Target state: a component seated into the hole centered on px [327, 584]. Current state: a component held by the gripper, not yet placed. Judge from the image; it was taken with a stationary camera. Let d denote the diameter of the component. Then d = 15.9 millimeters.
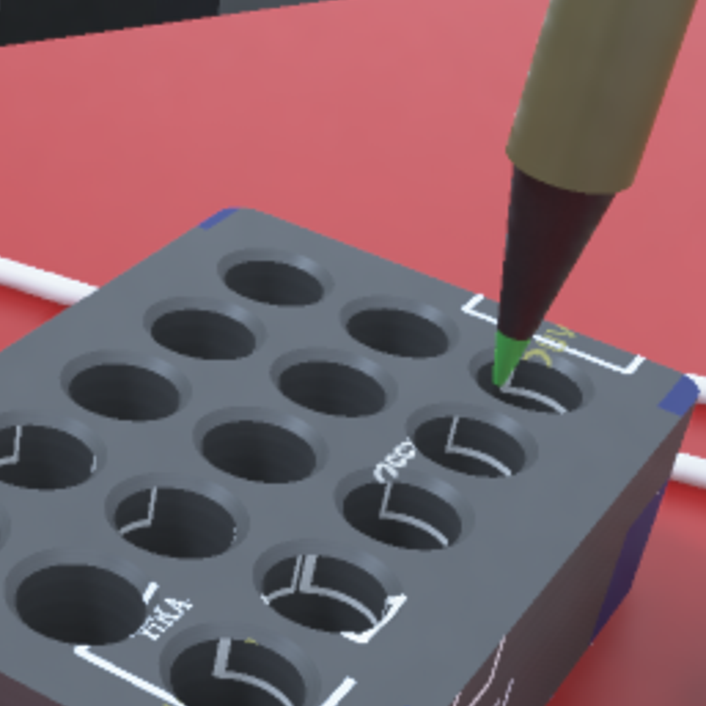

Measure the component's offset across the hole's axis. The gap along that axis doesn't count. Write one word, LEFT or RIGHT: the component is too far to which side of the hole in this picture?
RIGHT
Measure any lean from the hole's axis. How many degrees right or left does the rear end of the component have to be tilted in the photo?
2° left.
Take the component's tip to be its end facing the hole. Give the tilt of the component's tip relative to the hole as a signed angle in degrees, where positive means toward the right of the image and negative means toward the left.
-2°
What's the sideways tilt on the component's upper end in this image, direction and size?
Right, 2°
